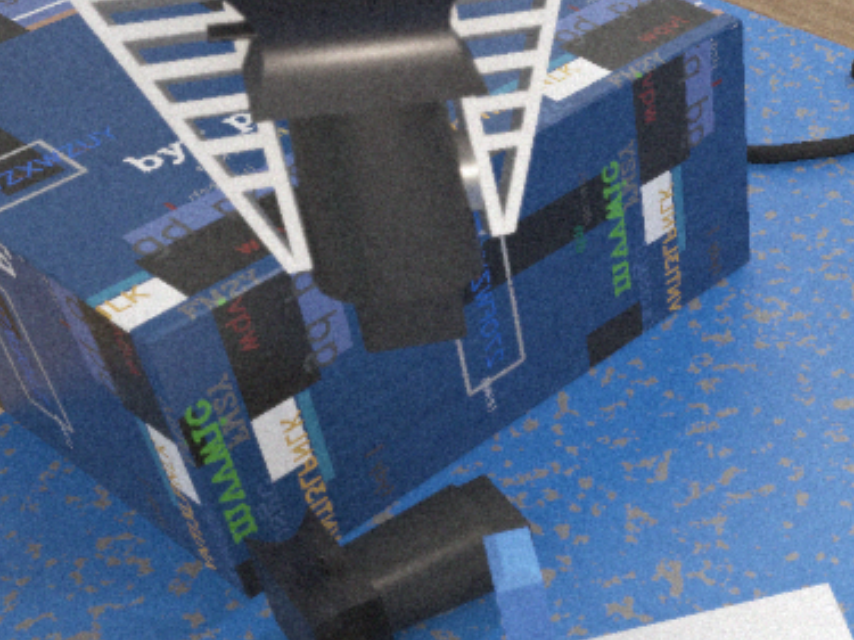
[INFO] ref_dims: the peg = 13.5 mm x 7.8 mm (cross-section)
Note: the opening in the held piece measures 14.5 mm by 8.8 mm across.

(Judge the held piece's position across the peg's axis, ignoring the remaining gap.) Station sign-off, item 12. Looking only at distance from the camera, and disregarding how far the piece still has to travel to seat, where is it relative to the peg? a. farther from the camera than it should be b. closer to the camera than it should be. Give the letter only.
b
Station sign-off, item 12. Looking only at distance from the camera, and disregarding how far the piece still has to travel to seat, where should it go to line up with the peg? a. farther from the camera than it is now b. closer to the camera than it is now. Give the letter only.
a
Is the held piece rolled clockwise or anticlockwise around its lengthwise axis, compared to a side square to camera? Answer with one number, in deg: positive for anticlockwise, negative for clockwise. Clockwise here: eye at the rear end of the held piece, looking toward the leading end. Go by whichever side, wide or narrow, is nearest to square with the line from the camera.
3
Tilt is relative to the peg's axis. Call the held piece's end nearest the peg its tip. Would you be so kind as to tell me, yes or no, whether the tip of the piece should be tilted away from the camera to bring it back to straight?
Yes
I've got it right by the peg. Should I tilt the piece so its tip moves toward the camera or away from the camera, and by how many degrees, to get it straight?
Tip away from the camera, 7°
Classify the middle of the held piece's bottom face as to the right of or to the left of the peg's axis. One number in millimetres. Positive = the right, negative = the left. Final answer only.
-7.2
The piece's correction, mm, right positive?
7.2 mm
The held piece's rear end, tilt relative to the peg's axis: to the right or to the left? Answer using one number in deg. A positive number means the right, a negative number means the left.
2
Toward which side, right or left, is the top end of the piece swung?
right
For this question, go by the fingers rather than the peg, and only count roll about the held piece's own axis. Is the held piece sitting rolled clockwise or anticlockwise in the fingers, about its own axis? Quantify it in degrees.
0°
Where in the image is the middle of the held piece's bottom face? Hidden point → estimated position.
[407, 312]
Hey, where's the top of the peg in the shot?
[510, 551]
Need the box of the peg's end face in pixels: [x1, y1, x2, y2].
[494, 529, 527, 573]
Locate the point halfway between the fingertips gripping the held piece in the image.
[401, 249]
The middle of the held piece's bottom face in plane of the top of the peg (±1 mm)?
no
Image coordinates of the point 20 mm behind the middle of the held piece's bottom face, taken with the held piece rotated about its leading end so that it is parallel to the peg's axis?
[378, 188]
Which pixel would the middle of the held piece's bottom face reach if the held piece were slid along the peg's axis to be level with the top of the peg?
[469, 568]
